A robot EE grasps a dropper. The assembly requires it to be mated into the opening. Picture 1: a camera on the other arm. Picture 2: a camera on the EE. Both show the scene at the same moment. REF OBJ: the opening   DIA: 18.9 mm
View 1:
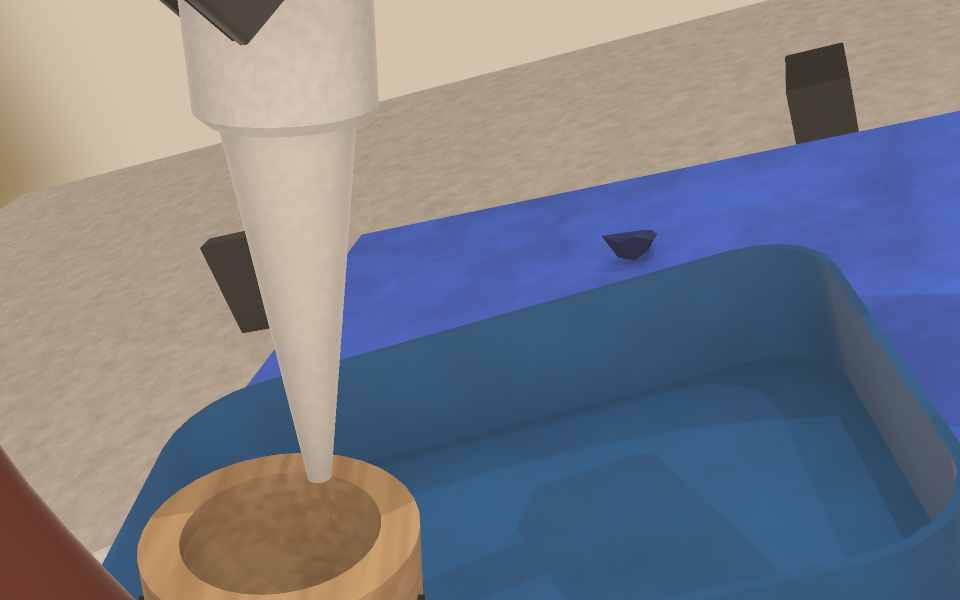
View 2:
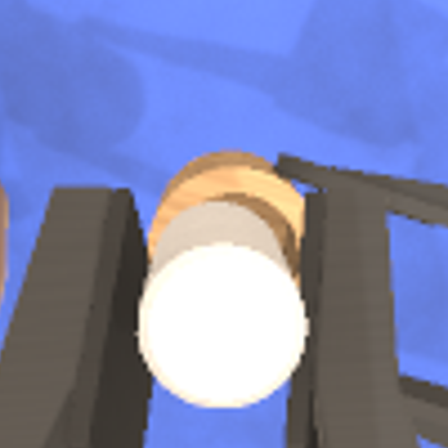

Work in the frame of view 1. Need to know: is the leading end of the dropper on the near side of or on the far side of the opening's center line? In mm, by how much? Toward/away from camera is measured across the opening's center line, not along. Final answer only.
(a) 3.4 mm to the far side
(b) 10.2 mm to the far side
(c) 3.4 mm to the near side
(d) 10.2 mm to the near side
a
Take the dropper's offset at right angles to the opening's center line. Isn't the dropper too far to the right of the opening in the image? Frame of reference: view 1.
Yes
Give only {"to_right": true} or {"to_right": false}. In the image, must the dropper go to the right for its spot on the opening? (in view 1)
{"to_right": false}
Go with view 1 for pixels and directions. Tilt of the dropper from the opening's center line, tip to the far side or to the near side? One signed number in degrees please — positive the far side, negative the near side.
0
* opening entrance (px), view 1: (281, 528)
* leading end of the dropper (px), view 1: (319, 476)
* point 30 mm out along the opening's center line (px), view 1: (249, 230)
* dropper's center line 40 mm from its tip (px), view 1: (283, 63)
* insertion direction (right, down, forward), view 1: [0.01, 0.91, 0.40]
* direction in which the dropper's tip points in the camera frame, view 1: [0.01, 0.91, 0.41]
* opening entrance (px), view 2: (236, 256)
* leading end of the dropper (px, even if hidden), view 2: (215, 229)
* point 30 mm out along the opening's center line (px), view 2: (241, 288)
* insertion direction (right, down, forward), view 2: [-0.14, -0.21, 0.97]
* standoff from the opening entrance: 3.0 mm
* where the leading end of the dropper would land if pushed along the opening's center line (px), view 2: (215, 227)
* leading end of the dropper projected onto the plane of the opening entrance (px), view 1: (321, 501)
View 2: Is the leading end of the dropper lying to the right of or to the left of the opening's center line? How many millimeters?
left, 3.0 mm
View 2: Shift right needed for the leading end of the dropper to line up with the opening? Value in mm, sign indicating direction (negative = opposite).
3.0
